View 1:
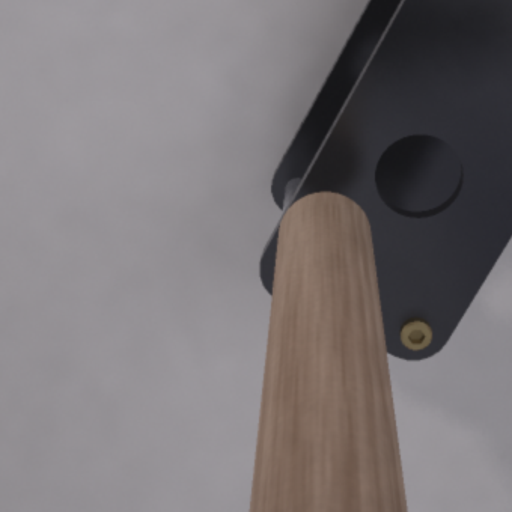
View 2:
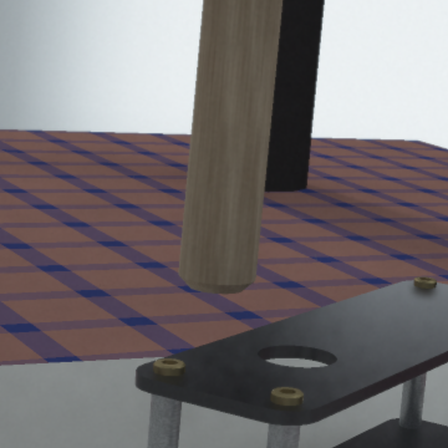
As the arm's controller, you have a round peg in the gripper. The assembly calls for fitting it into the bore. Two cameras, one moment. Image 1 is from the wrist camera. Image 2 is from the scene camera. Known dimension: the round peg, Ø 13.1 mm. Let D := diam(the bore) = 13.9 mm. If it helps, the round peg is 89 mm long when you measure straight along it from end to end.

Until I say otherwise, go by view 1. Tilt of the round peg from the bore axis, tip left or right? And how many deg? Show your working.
Tip at x=324, y=229
50 mm back along its center line: x=328, y=480
If it were straight, that would be at x=325, y=489
The difference has a component of 3.6 px right
At about 11.47 px/mm, that's 3.6 / 11.47 = 0.3 mm
Its back end leans asin(0.3 / 50) = 0° that way
So: 0 deg

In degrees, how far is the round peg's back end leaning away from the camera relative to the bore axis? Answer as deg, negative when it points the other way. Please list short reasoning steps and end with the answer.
Tip at x=324, y=229
50 mm back along its center line: x=328, y=480
If it were straight, that would be at x=325, y=489
The difference has a component of 7.9 px towards the camera
At about 10.05 px/mm, that's 7.9 / 10.05 = 0.8 mm
Its back end leans asin(0.8 / 50) = 1° that way, so its tip points away from the camera
So: -1

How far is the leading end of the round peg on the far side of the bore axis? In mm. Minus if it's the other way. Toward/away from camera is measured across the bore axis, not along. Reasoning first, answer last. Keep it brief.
View 1: tip at x=324, y=229, bore at x=419, y=176
View 2: tip at x=216, y=287, bore at x=297, y=356
Let g be the gap along the axis, d the offset away from view 1's camera, and s the offset to the right in view 1
s ≈ -15.1 mm
In view 1 it looks 3.8 mm out along the axis: 0.4 g + 0.91 d + 0.12 s = 3.8
In view 2 it looks 10.5 mm out along the axis: 0.96 g - 0.27 d + 0.03 s = 10.5
Solving: g = 11.7 mm, d = 1.0 mm
So: +1.0

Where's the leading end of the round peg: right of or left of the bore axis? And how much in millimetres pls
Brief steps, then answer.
Tip at x=324, y=229, bore at x=419, y=176
Gap along the axis ≈ 11.6 mm
Pushed straight in, it lands at x=324, y=195
Its miss has a component of 96.2 px left
Scale that way ≈ 6.39 px/mm
Offset = 96.2 / 6.39 = 15.1 mm
So: Left, 15.1 mm
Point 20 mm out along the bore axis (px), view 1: x=435, y=235
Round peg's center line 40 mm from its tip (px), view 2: x=237, y=55
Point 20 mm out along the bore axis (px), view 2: x=308, y=244
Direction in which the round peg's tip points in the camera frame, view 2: [-0.12, 0.99, 0.13]
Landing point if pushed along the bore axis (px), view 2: x=210, y=353

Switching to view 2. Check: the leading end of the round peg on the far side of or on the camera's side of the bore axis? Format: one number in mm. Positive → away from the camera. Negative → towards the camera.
-2.2

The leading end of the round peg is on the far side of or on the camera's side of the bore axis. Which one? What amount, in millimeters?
Camera's side, 2.2 mm
